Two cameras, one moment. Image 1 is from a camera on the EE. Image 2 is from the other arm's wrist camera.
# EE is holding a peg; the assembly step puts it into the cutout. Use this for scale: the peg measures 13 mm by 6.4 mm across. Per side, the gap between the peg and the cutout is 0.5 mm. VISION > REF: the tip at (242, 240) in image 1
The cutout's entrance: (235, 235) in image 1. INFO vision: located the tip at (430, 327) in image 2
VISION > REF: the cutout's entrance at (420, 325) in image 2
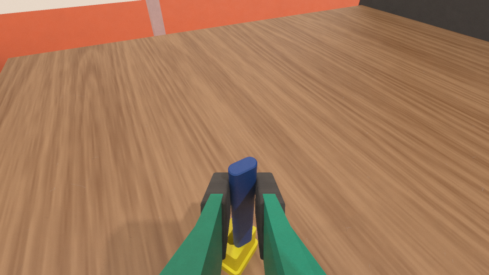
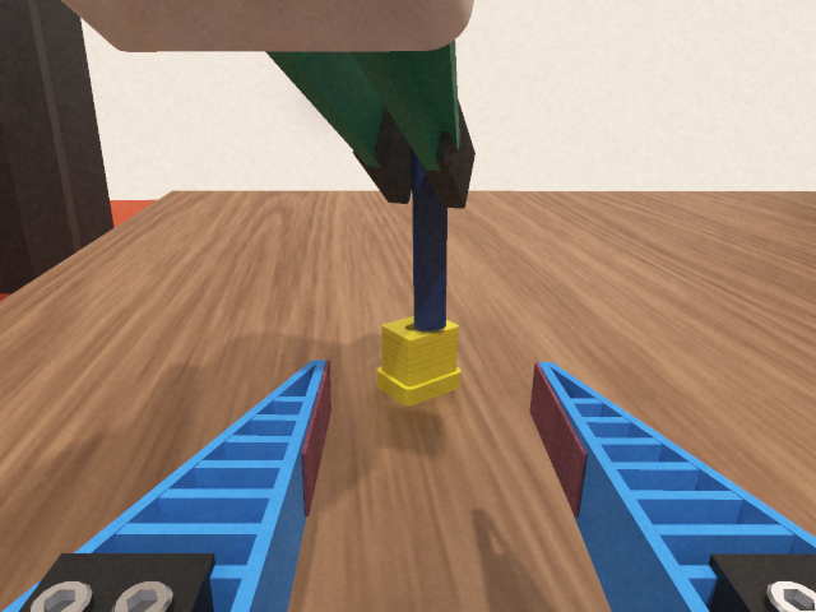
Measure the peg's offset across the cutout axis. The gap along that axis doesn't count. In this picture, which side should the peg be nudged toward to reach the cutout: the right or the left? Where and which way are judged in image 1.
It should be nudged toward the left.

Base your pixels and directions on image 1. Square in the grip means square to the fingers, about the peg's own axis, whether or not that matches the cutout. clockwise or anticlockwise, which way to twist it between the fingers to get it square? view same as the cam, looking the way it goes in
clockwise

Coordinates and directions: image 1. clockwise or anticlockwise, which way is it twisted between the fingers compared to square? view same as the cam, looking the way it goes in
anticlockwise

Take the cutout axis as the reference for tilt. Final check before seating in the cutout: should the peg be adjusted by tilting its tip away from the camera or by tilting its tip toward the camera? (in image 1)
It should be adjusted by tilting its tip 6° toward the camera.

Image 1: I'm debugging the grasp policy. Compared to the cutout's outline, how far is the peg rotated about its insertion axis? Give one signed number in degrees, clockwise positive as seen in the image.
27°

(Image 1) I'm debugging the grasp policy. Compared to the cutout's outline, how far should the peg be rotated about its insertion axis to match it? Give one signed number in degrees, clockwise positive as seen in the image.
-27°

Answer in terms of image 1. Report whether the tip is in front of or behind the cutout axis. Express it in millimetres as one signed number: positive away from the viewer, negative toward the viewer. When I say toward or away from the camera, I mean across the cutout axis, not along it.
-4

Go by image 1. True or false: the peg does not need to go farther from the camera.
False
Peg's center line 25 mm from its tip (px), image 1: (242, 225)
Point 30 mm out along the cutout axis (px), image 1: (234, 211)
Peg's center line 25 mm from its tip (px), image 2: (430, 270)
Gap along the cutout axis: 2 mm
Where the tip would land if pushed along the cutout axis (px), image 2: (429, 331)
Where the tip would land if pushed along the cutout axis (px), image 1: (242, 241)

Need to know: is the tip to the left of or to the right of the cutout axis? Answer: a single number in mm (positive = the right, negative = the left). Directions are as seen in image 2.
+4
